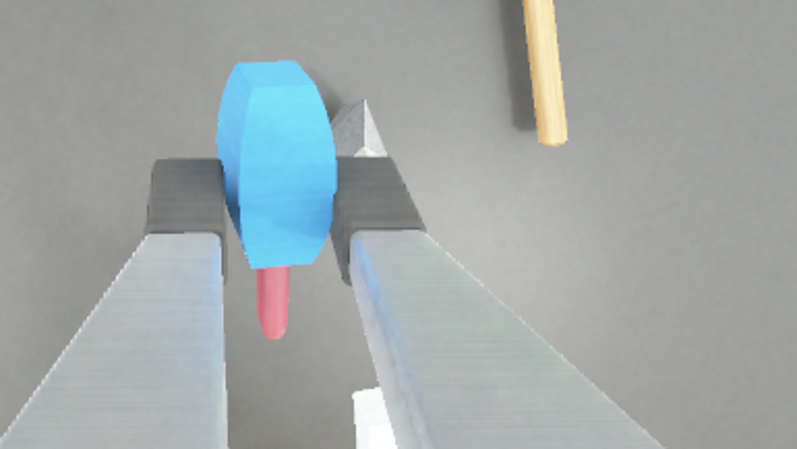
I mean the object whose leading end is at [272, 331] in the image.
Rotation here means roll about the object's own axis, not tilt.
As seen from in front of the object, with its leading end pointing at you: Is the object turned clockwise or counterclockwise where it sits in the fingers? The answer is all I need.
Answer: Clockwise

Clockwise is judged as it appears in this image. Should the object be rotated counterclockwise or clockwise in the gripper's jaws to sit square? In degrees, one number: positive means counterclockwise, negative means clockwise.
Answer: -8.6
